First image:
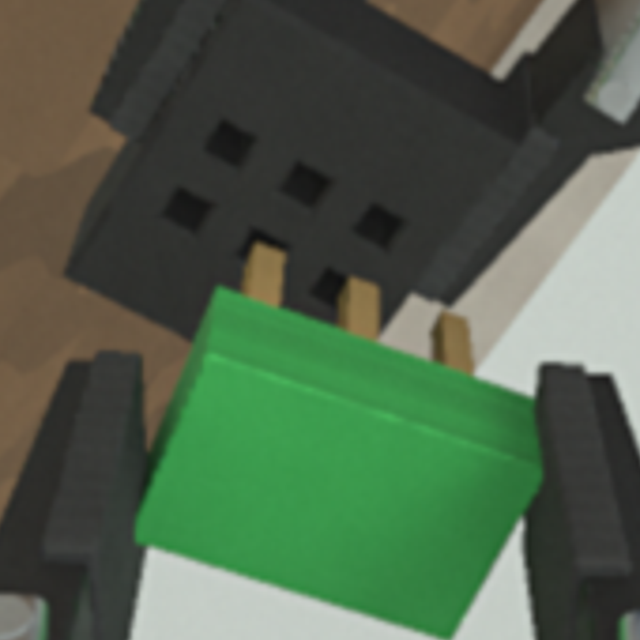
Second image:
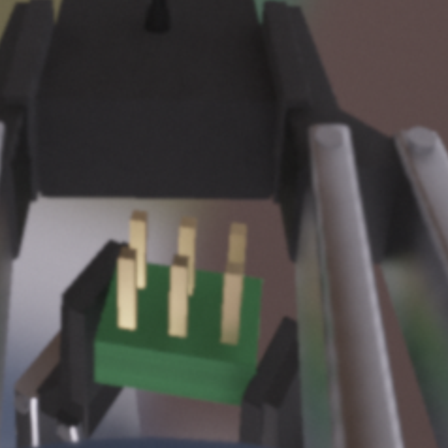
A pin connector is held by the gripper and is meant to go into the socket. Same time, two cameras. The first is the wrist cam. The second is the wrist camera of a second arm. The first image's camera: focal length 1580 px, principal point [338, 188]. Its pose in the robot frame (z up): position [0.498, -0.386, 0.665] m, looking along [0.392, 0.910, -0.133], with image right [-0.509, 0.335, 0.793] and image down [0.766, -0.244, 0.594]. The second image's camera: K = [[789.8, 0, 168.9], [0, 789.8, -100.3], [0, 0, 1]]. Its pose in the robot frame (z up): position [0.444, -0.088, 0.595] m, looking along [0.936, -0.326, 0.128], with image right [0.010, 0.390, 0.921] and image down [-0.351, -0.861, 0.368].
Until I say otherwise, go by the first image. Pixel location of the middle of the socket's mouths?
[282, 220]
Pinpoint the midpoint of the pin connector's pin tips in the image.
[339, 332]
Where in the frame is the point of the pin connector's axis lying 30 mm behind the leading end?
[335, 483]
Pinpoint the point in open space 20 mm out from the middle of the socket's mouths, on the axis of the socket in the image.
[275, 293]
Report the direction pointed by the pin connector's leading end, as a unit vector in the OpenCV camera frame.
[0.01, -0.45, 0.89]
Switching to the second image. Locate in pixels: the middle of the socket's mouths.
[156, 119]
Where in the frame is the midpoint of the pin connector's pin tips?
[184, 241]
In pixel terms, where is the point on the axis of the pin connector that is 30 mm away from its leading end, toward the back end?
[181, 337]
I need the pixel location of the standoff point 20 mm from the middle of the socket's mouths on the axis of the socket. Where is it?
[155, 191]
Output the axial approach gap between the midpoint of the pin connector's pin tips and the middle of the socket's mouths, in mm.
30 mm
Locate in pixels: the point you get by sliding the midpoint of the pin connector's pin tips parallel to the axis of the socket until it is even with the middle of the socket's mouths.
[187, 132]
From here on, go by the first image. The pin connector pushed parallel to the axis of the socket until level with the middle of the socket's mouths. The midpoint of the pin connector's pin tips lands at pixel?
[342, 218]
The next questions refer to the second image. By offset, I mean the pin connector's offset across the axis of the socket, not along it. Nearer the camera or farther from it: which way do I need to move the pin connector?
Farther from it.
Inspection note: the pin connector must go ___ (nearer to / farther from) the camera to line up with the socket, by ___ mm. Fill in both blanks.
Farther from, 5 mm
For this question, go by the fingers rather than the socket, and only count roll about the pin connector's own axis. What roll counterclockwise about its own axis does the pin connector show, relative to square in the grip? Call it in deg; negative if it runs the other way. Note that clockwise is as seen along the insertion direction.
-20.6
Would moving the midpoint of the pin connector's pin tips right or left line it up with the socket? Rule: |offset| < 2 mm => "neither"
Left
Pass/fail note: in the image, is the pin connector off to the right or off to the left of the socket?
Off to the right
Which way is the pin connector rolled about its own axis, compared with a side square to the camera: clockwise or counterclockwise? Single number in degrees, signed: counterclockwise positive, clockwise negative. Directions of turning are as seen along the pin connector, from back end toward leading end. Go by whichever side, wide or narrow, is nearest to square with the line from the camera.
7.0
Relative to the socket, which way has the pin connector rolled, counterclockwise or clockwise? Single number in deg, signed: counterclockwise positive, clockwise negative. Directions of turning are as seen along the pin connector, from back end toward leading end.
9.7
